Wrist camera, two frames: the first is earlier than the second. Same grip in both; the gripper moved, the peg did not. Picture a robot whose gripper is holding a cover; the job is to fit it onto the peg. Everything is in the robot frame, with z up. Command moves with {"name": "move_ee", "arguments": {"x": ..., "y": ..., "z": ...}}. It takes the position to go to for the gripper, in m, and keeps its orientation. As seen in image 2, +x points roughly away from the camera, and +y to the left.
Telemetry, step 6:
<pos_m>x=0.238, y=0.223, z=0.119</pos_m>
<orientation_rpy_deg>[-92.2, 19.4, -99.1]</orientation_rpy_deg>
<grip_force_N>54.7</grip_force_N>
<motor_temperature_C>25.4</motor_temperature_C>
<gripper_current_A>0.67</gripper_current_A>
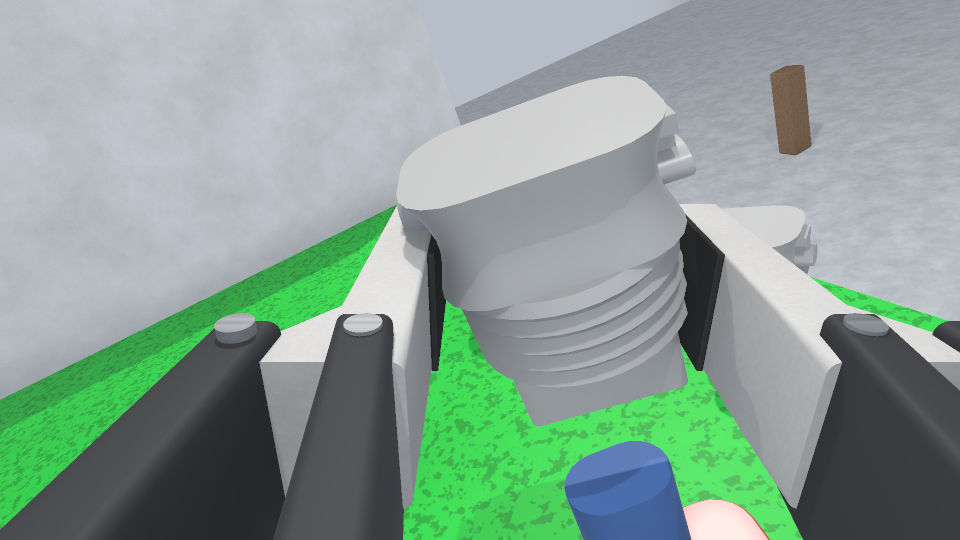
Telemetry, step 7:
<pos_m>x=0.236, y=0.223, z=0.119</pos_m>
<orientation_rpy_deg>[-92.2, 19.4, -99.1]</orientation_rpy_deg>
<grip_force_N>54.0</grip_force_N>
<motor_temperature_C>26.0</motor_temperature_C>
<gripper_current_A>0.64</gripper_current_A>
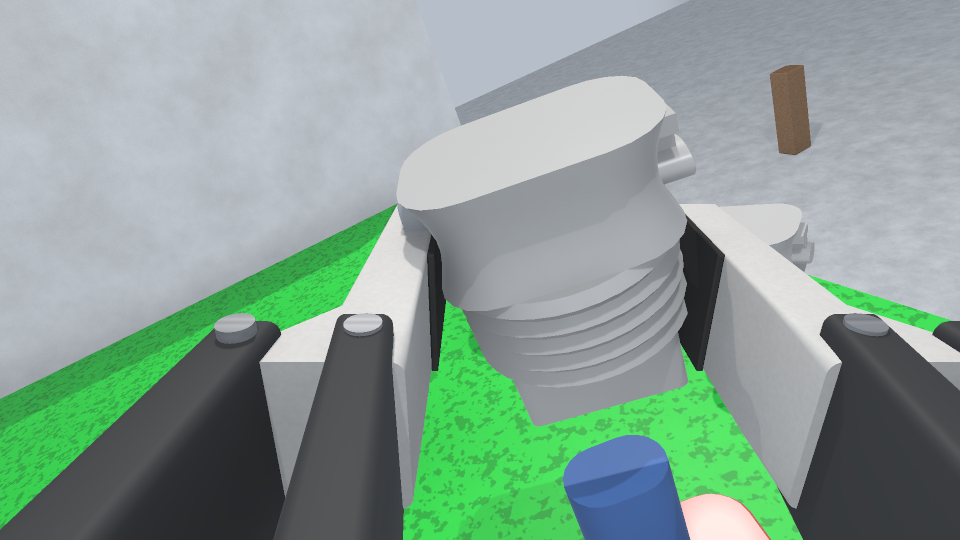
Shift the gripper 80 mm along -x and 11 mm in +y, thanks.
{"name": "move_ee", "arguments": {"x": 0.156, "y": 0.234, "z": 0.119}}
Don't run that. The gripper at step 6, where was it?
x=0.238, y=0.223, z=0.119
